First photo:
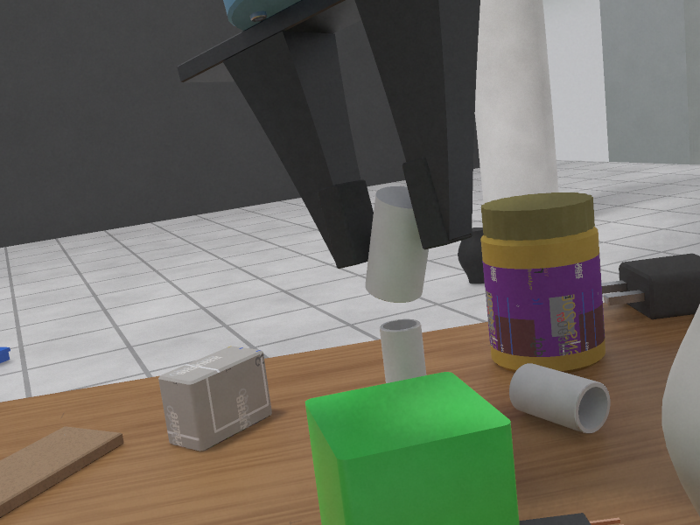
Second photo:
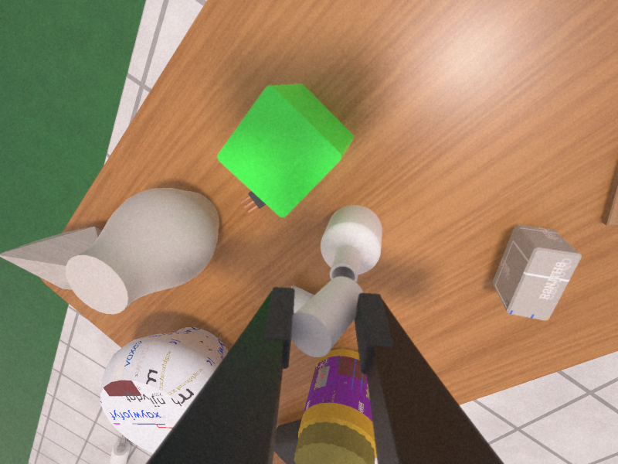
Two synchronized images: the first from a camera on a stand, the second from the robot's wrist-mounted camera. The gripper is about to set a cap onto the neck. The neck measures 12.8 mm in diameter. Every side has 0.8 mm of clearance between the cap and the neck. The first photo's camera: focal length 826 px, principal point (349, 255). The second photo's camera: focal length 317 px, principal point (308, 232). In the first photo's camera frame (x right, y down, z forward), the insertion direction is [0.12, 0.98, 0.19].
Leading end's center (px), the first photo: (393, 289)
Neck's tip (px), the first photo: (400, 324)
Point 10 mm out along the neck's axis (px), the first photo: (396, 293)
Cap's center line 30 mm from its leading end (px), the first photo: (405, 199)
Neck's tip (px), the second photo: (343, 276)
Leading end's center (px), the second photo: (345, 295)
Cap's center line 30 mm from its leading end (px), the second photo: (309, 333)
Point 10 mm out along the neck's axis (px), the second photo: (340, 288)
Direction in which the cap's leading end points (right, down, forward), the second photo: [0.52, -0.29, 0.80]
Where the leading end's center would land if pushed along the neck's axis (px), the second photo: (348, 281)
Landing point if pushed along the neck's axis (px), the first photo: (397, 321)

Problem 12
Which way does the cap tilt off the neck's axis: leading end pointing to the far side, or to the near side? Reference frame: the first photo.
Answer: Far side

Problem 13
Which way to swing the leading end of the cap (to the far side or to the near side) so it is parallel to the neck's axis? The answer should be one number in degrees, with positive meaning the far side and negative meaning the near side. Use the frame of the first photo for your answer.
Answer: -14.2

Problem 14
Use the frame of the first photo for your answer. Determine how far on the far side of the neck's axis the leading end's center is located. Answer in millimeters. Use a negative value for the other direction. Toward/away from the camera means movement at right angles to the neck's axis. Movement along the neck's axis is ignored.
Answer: +4

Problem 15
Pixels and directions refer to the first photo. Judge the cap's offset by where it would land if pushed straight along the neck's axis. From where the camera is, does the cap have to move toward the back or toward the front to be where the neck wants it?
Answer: front

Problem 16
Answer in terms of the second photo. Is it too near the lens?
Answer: No

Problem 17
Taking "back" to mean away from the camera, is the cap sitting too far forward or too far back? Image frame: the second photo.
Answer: too far back
